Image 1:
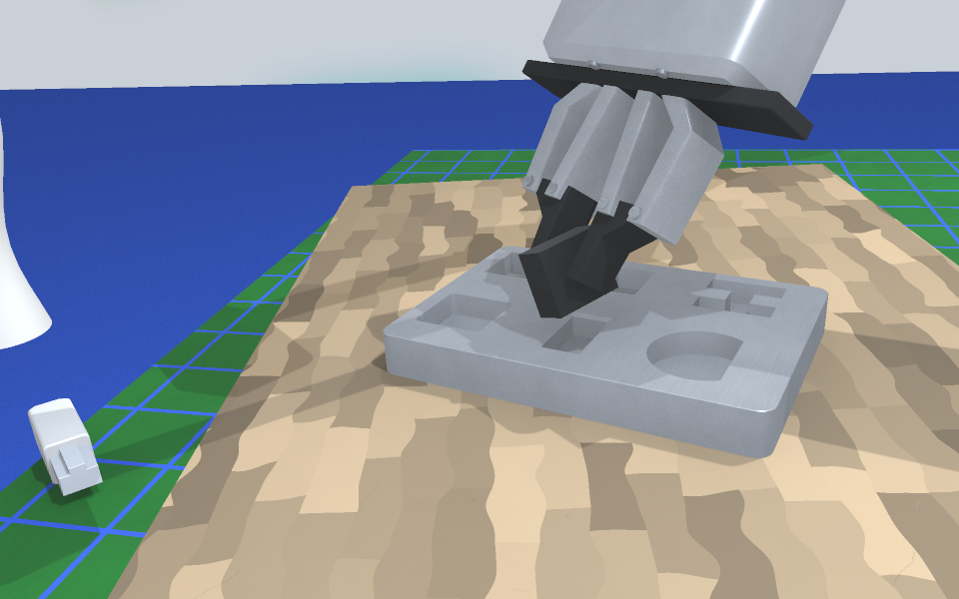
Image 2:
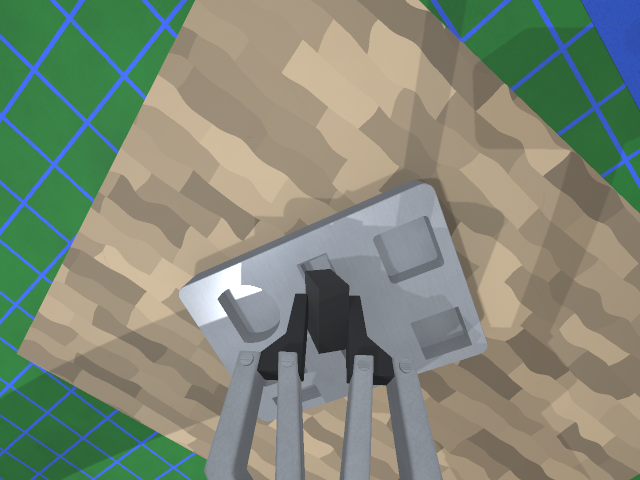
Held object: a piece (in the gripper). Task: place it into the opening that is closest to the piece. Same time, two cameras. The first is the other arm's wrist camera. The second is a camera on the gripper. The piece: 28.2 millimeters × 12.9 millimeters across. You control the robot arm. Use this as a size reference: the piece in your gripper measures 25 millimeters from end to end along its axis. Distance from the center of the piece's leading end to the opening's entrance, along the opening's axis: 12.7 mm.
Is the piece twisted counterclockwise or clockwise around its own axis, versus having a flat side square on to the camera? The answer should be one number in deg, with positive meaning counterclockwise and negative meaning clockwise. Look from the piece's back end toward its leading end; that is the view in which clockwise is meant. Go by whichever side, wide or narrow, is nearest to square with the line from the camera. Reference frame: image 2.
-33
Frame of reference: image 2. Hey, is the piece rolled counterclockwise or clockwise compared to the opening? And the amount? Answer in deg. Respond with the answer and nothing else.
Clockwise, 26°
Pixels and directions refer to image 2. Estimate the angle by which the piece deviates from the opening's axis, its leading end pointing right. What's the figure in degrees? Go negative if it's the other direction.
-18
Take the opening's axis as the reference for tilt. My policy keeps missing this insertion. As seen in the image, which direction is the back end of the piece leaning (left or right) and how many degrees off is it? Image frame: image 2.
Right, 18 degrees
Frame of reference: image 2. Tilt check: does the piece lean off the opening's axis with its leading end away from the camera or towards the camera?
Away
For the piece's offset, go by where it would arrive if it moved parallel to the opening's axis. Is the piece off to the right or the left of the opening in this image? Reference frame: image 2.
The left
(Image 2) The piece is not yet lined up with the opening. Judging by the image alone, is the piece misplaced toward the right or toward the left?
Toward the left
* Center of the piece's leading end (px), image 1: x=579, y=302
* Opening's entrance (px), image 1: x=574, y=331
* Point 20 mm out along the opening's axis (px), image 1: x=573, y=282
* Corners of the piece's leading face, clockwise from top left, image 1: x=540, y=317, x=596, y=287, x=618, y=287, x=561, y=318
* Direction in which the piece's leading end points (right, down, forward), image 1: [0.34, 0.92, 0.20]
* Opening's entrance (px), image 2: x=323, y=284
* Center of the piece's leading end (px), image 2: x=317, y=297
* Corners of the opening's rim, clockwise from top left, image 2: x=299, y=266, x=324, y=255, x=347, y=302, x=323, y=311
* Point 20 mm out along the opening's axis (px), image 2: x=322, y=304
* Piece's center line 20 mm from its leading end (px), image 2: x=330, y=314
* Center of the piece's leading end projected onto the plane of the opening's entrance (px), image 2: x=319, y=285
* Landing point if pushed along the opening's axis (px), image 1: x=580, y=333
